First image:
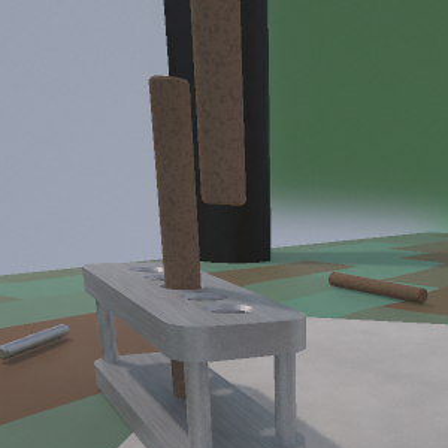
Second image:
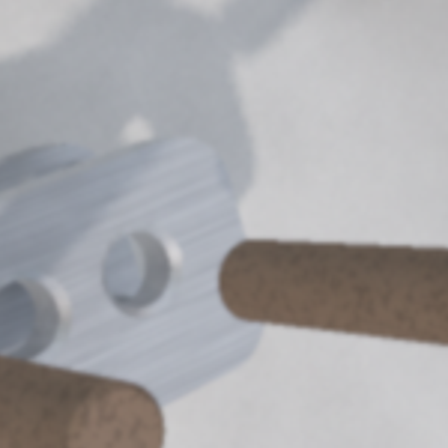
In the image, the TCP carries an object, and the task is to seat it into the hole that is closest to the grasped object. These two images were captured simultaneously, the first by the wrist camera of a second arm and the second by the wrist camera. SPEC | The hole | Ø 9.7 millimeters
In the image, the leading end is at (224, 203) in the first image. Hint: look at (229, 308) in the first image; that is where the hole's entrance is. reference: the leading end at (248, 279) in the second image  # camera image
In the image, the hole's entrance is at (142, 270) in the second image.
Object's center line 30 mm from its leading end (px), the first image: (217, 41)
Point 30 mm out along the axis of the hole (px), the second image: (287, 282)
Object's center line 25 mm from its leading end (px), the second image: (396, 292)
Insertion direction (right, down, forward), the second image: [-0.62, 0.00, 0.78]
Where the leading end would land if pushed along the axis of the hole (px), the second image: (143, 271)
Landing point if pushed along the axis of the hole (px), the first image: (228, 308)
